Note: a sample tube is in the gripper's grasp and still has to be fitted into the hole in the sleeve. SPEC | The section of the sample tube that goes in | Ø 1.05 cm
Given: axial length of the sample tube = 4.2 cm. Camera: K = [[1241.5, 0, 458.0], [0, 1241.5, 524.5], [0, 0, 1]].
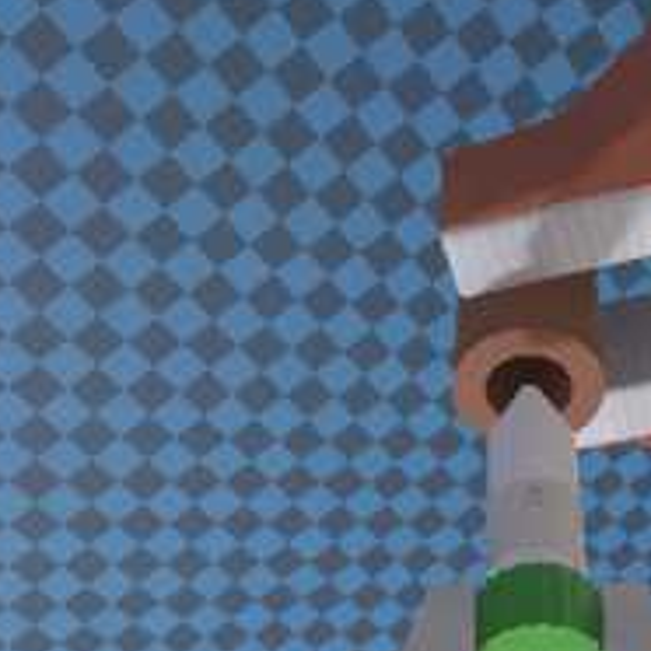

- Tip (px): (529, 393)
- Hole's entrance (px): (528, 389)
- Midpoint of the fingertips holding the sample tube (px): (538, 601)
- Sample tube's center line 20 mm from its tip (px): (534, 510)
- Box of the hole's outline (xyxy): [484, 355, 573, 422]
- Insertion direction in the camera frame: [0.03, -0.72, 0.69]
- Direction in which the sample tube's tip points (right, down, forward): [0.01, -0.73, 0.69]
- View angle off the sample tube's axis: 40.5 degrees
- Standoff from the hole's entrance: 7 mm
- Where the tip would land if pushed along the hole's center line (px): (528, 357)

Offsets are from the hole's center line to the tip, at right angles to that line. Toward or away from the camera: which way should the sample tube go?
Away from the camera

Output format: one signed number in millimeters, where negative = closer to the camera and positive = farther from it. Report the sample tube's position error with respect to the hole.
-5
